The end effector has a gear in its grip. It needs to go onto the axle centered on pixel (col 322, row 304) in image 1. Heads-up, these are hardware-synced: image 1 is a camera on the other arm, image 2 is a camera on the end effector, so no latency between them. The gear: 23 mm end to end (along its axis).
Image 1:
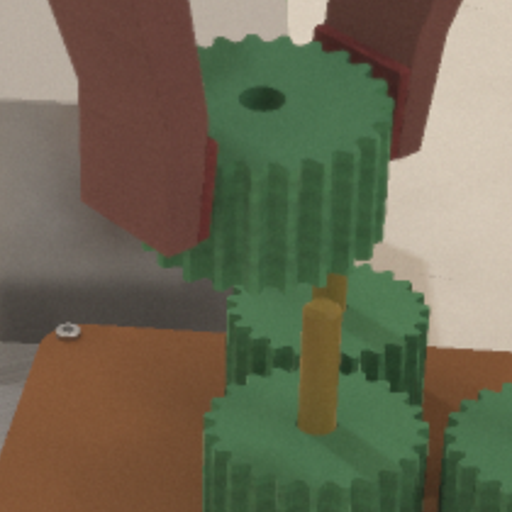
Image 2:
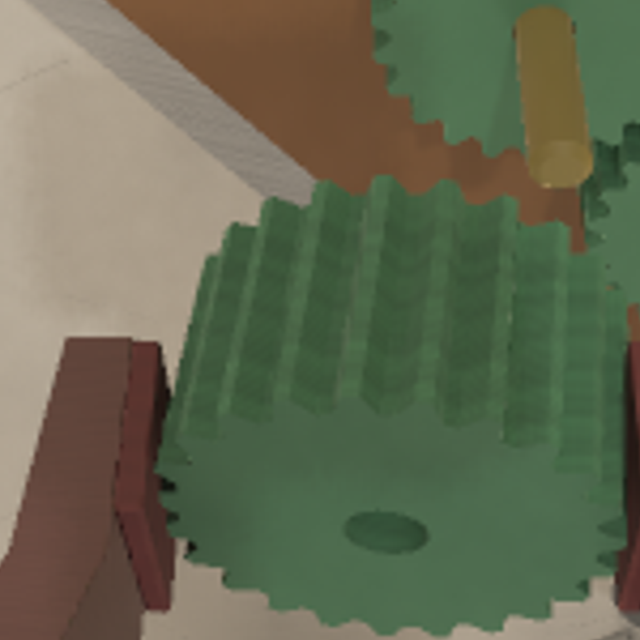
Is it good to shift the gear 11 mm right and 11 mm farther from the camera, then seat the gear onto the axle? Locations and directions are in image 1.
Not yet. Tilt the gear's rear end 8 deg farther from the camera, pivoting on its leading end. Then make that move, and guide it straight on.
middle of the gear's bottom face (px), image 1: (260,220)
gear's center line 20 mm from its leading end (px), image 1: (262,115)
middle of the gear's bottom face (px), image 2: (412,322)
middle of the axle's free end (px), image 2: (561,172)
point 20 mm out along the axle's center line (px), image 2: (578,310)
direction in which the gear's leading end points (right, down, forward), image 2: [0.11, -0.68, 0.73]
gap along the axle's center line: 22 mm
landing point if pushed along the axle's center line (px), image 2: (410,169)
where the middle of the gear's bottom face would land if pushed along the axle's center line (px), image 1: (256,335)
